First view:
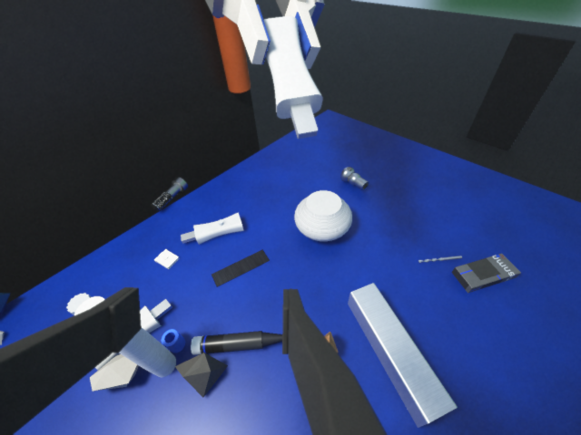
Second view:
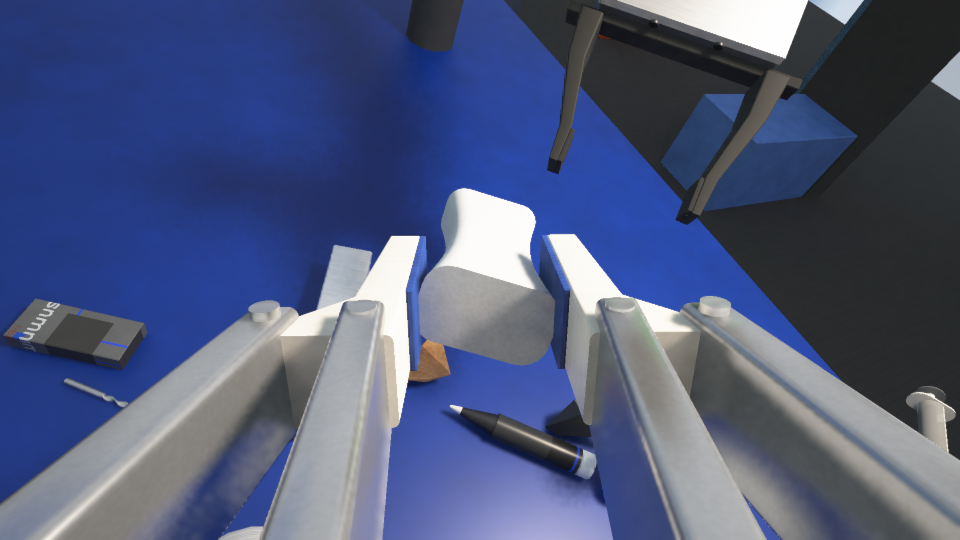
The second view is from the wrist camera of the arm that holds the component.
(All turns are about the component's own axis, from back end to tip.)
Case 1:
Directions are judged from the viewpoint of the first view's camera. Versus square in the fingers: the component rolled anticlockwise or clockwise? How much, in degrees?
anticlockwise, 17°

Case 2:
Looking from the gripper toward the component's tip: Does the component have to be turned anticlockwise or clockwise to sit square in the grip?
anticlockwise
